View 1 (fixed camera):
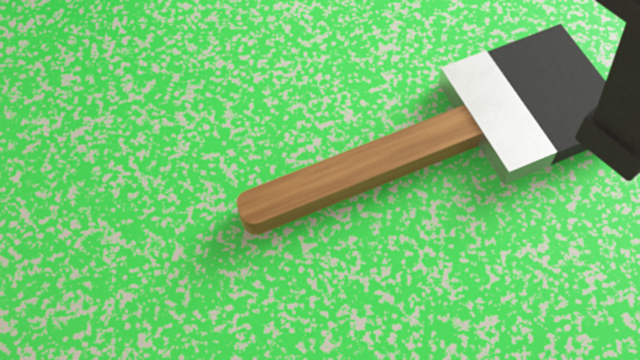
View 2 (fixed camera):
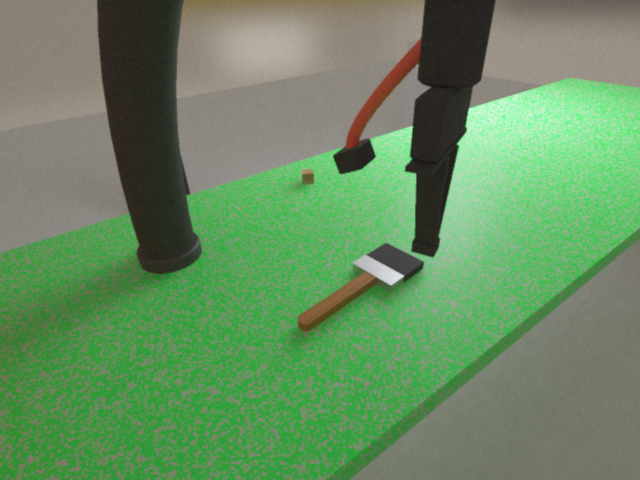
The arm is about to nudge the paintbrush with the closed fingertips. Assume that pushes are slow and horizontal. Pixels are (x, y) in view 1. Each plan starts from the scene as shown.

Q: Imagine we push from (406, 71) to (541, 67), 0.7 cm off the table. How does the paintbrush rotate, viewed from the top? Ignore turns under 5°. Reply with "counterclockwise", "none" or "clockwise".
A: clockwise

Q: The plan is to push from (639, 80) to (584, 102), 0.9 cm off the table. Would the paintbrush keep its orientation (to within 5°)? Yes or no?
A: Yes
